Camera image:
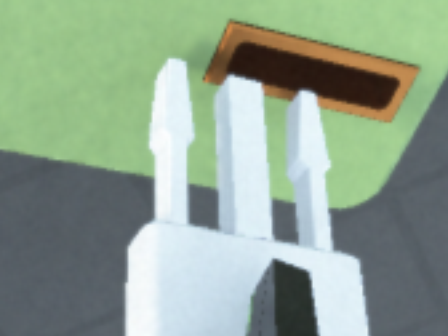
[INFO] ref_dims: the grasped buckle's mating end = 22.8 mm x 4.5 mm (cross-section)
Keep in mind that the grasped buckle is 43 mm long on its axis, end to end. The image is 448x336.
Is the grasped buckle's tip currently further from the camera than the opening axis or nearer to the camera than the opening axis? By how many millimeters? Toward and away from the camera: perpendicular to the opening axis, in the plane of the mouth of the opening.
Nearer, 3.8 mm

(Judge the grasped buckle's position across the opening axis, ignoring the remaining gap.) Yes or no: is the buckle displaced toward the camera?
Yes

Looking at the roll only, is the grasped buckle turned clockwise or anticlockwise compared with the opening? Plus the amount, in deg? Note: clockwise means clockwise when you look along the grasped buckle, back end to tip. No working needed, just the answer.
Clockwise, 1°

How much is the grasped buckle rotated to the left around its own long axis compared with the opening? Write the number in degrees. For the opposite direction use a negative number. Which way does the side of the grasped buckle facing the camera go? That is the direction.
-1

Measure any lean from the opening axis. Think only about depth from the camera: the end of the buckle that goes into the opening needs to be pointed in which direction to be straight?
Away from the camera

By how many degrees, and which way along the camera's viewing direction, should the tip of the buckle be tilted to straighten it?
13° away from the camera

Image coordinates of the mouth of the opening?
(315, 77)

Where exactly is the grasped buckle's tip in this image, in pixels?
(237, 86)

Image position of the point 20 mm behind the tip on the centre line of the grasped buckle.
(245, 220)

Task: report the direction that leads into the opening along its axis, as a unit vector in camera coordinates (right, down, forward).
[-0.24, -0.55, 0.80]

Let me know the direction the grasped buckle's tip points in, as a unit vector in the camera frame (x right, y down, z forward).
[-0.12, -0.74, 0.66]

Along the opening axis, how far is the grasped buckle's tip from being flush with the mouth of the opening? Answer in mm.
2.1 mm

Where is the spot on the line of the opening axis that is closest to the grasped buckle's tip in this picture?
(318, 86)

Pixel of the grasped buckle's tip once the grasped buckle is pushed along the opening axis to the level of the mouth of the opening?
(235, 77)

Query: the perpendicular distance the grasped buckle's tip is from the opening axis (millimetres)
10.7 mm
